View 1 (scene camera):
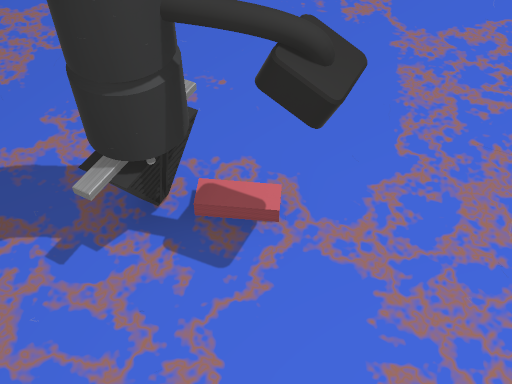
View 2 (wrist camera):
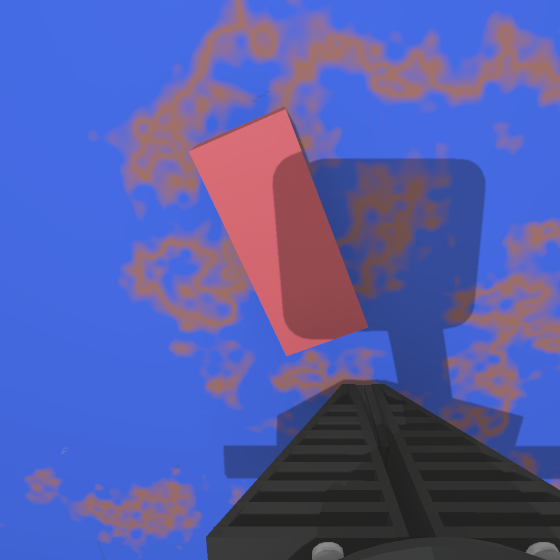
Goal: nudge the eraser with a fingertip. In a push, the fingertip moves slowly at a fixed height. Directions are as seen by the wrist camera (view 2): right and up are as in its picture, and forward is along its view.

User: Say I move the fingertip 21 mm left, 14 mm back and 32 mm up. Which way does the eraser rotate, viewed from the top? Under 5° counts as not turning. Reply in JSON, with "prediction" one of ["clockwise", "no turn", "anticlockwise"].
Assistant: {"prediction": "clockwise"}

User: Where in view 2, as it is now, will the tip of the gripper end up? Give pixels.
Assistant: [289, 300]

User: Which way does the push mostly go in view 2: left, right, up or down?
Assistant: up
